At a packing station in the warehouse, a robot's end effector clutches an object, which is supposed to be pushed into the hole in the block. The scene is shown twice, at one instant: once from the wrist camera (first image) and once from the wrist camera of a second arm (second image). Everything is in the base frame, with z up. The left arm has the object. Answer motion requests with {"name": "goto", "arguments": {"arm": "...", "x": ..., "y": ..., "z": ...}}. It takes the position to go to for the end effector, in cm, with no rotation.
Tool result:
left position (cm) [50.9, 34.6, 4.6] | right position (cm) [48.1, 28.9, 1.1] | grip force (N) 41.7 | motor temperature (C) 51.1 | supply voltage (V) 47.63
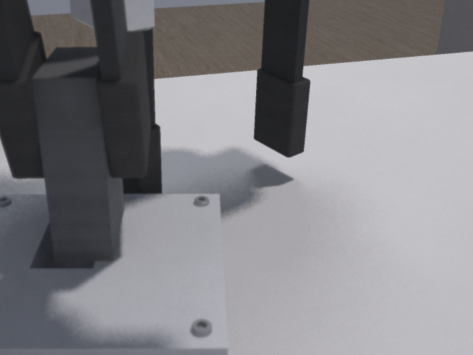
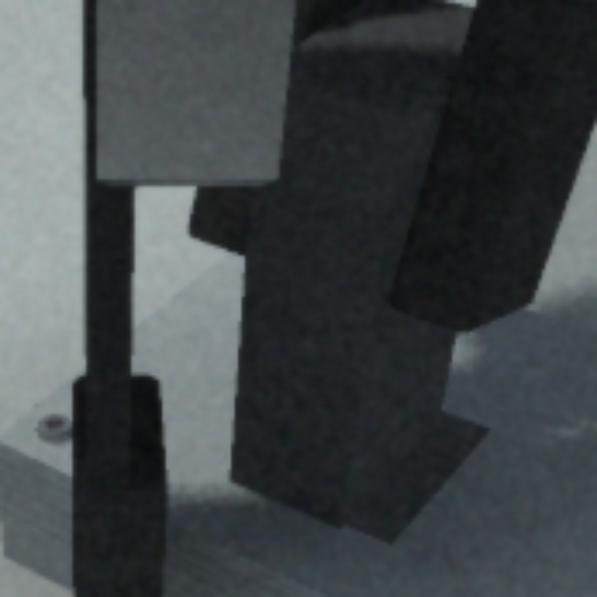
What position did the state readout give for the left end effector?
[50.9, 34.6, 4.6]
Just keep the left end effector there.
{"name": "goto", "arguments": {"arm": "left", "x": 50.9, "y": 34.6, "z": 4.6}}
